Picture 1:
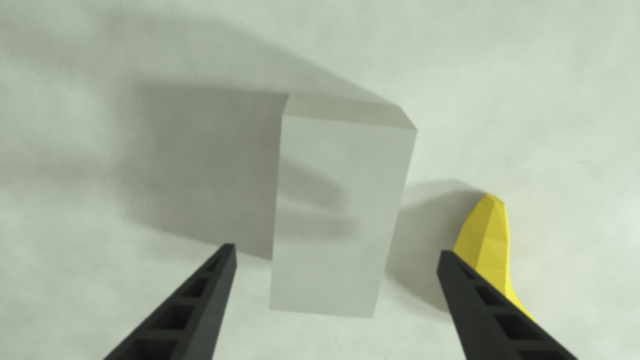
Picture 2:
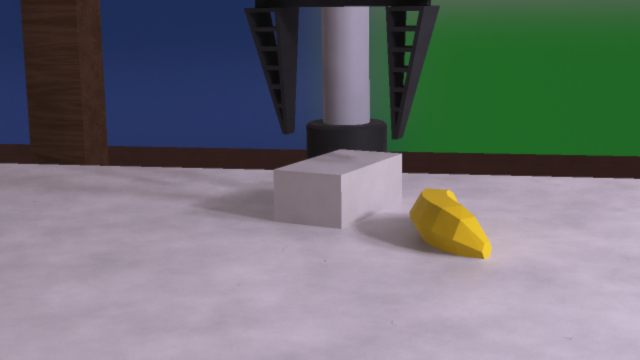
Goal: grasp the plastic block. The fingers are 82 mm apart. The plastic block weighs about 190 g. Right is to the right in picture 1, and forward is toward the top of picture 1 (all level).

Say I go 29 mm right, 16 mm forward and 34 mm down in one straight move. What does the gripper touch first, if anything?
The plastic block
